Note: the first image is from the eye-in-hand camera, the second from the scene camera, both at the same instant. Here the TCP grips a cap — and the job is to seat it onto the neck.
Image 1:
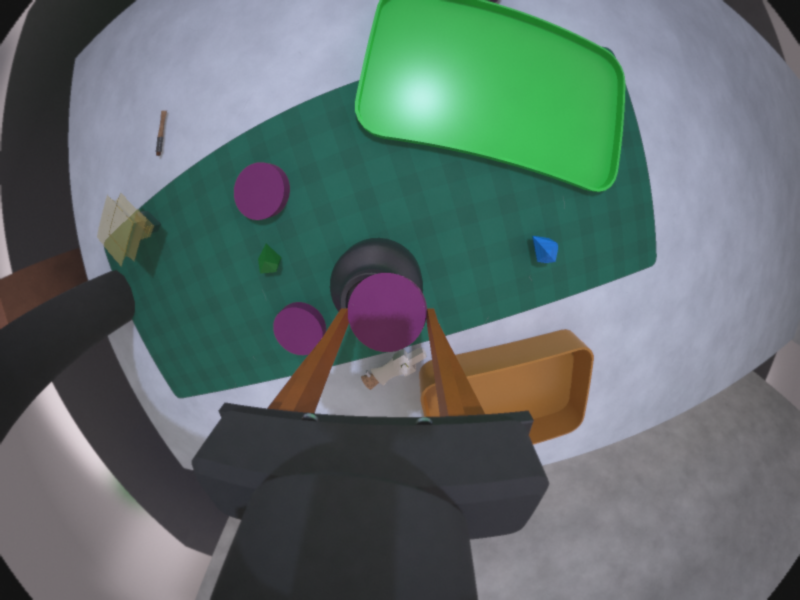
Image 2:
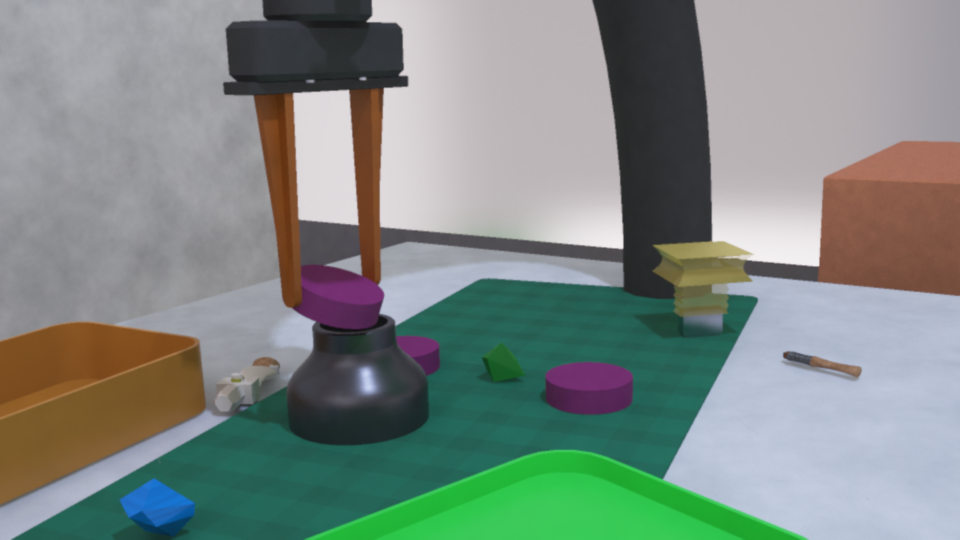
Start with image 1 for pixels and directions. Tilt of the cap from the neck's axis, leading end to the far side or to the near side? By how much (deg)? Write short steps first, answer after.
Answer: Leading end at (389, 311)
10 mm back along its center line: (386, 312)
If it were straight, that would be at (389, 317)
The difference has a component of 3.7 px to the near side
At about 1.44 px/mm, that's 3.7 / 1.44 = 2.6 mm
Its back end leans asin(2.6 / 10) = 15° that way, so its leading end points to the far side
Answer: Far side, 15°
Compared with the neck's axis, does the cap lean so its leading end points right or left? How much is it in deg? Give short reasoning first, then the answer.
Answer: Leading end at (389, 311)
10 mm back along its center line: (386, 312)
If it were straight, that would be at (389, 317)
The difference has a component of 3.3 px left
At about 1.57 px/mm, that's 3.3 / 1.57 = 2.1 mm
Its back end leans asin(2.1 / 10) = 12° that way, so its leading end points right
Answer: Right, 12°
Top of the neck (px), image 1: (371, 304)
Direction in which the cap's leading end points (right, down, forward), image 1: [0.16, -0.05, 0.99]
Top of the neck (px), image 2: (353, 322)
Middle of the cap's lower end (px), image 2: (332, 308)
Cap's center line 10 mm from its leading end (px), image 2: (336, 291)
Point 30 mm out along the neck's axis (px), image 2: (350, 269)
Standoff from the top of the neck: 11.2 mm
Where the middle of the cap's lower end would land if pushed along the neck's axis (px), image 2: (333, 328)
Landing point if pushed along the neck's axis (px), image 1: (390, 304)
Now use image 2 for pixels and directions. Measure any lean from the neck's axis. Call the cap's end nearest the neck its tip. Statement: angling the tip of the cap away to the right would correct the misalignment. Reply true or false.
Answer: true
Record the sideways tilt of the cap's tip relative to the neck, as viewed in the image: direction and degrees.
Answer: Left, 18°
